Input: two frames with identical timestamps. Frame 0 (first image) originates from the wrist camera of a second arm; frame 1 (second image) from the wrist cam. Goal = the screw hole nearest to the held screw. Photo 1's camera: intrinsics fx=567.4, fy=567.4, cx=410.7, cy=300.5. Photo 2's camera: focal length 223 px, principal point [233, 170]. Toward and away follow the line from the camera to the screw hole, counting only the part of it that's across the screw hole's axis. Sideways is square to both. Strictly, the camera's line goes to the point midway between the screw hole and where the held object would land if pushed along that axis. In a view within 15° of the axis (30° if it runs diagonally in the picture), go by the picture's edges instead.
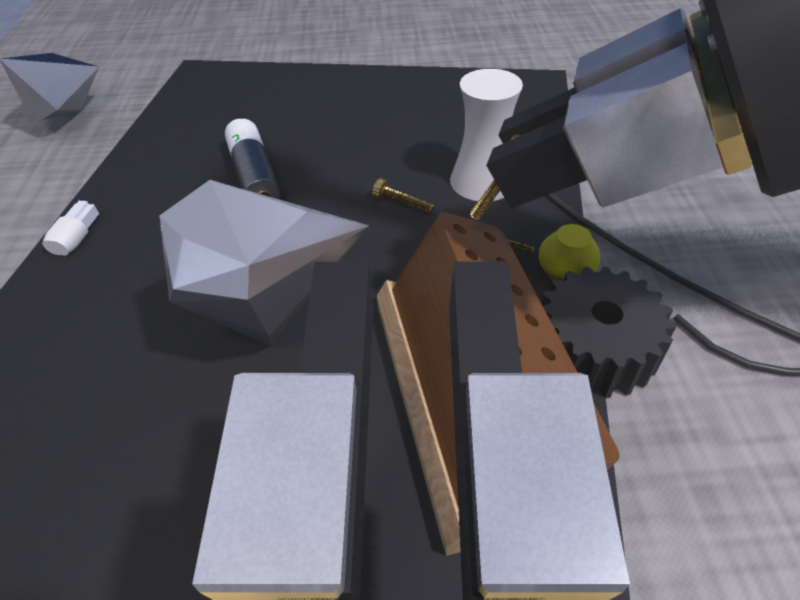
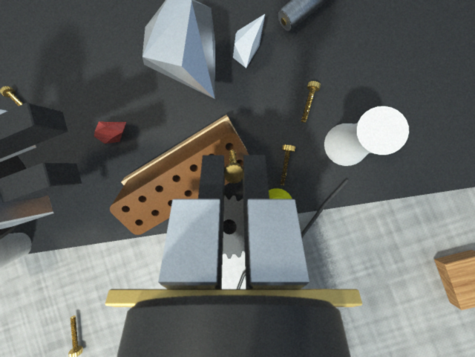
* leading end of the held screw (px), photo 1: [474, 215]
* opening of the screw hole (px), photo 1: [459, 229]
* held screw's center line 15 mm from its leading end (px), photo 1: [493, 189]
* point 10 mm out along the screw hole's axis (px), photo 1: [471, 210]
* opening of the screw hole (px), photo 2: [229, 146]
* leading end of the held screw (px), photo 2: [232, 152]
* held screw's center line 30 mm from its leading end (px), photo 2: [233, 169]
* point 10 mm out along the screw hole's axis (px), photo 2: [231, 150]
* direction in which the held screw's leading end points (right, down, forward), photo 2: [-0.03, -0.41, 0.91]
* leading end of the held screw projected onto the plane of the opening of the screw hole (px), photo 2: [230, 149]
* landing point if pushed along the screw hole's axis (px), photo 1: [464, 230]
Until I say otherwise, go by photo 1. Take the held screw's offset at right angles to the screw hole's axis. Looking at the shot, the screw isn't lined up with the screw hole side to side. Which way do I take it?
Left
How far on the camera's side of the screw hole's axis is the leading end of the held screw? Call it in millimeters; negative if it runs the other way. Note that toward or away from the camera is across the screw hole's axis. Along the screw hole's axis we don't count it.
-1
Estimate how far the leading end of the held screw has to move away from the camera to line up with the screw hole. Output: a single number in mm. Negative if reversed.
-1
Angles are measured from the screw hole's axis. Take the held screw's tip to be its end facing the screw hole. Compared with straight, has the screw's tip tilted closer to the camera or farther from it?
Farther from the camera.
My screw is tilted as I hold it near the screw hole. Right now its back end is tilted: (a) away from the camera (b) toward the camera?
b
